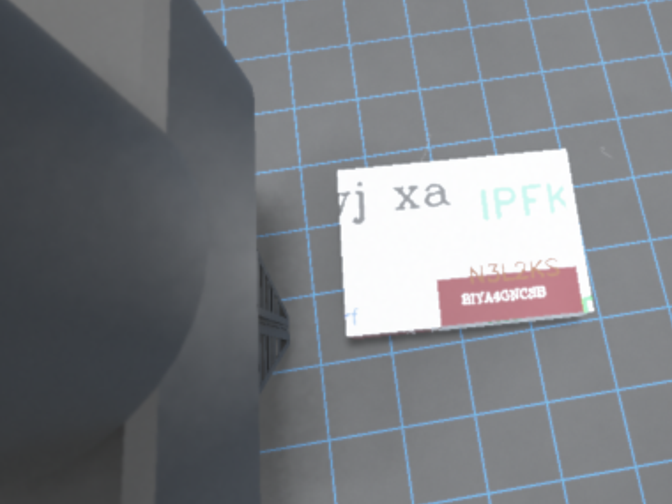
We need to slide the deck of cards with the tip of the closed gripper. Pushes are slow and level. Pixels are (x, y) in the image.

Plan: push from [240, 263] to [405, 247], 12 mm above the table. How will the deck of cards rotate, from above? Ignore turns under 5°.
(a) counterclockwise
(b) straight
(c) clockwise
b
